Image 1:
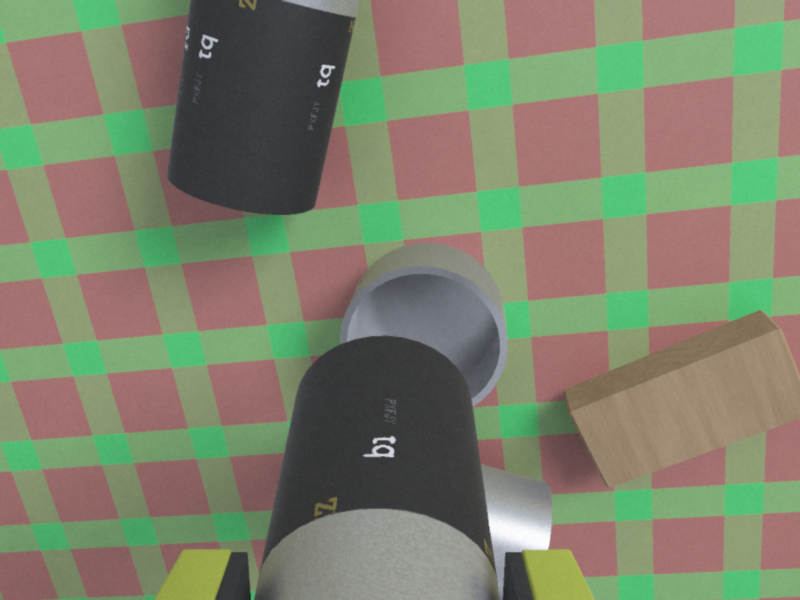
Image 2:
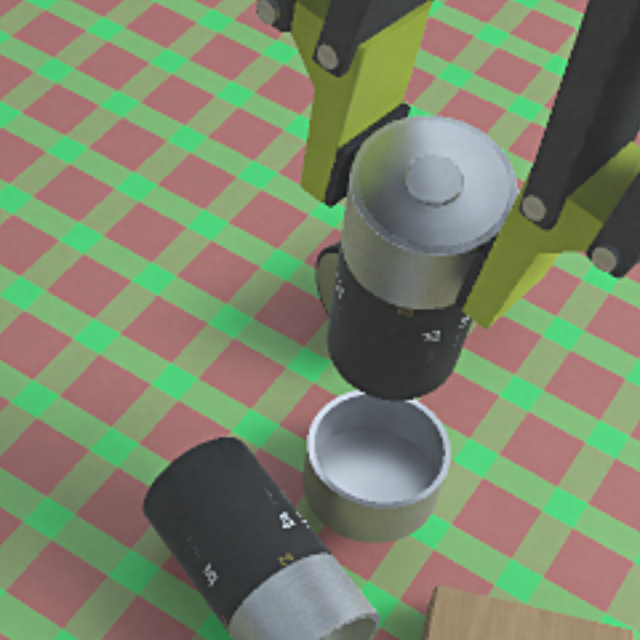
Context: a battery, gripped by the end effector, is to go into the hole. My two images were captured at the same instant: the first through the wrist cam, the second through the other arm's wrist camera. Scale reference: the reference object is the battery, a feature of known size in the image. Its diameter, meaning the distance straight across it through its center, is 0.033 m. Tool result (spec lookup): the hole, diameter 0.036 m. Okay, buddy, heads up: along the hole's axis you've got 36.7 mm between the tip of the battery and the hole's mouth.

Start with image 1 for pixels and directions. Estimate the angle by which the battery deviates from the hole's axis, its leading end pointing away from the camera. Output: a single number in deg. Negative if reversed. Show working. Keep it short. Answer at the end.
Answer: Leading end at [383, 409]
30 mm back along its center line: [380, 532]
If it were straight, that would be at [360, 509]
The difference has a component of 20.8 px further from the camera
At about 5.46 px/mm, that's 20.8 / 5.46 = 3.8 mm
Its tail end leans asin(3.8 / 30) = 7° that way, so its leading end points nearer to the camera
Final answer: -7

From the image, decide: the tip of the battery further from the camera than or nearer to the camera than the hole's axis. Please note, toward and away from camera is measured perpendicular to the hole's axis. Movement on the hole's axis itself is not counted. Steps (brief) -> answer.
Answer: Image 1: leading end at [383, 409], hole at [422, 346]
Image 2: leading end at [393, 341], hole at [379, 446]
Let g be the gap along the axis, d the offset away from image 1's camera, and s the offset to the right in image 1
s ≈ -5.5 mm
In image 1 it looks 12.7 mm out along the axis: 0.42 g + 0.91 d + 0.03 s = 12.7
In image 2 it looks 25.8 mm out along the axis: 0.58 g - 0.65 d - 0.49 s = 25.8
Solving: g = 36.7 mm, d = -2.8 mm
Final answer: Nearer

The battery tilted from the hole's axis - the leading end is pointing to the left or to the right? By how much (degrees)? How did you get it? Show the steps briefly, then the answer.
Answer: Leading end at [383, 409]
30 mm back along its center line: [380, 532]
If it were straight, that would be at [360, 509]
The difference has a component of 23.1 px to the right
At about 6.68 px/mm, that's 23.1 / 6.68 = 3.5 mm
Its tail end leans asin(3.5 / 30) = 7° that way, so its leading end points to the left
Final answer: 7 degrees left
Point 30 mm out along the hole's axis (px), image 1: [413, 409]
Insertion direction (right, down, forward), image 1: [0.09, -0.36, 0.93]
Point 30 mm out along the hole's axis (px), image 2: [396, 378]
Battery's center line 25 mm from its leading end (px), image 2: [407, 285]
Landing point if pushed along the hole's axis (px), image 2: [373, 428]
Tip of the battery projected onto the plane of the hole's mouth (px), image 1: [401, 331]
